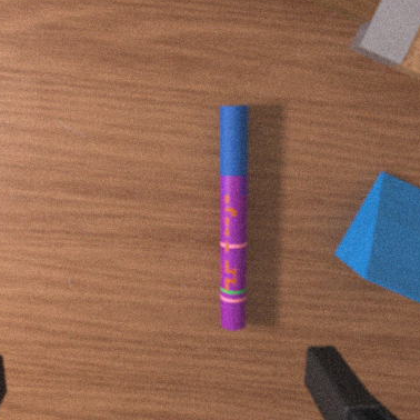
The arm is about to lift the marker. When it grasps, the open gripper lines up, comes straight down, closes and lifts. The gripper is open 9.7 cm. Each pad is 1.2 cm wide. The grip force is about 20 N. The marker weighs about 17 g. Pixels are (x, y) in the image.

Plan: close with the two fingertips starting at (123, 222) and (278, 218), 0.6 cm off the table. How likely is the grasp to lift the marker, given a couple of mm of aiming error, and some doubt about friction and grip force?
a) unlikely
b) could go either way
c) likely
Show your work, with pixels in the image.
Way in: clear.
The fingers overlap it by 1.0 cm from their tips.
Width at the pads: 1.5 cm
Once gripped, the pads press on it head-on.
Weight: about 17 g
Center of mass: (233, 221), 0.1 cm horizontally from the middle of where it's gripped
The pads can hold that.
Answer: c
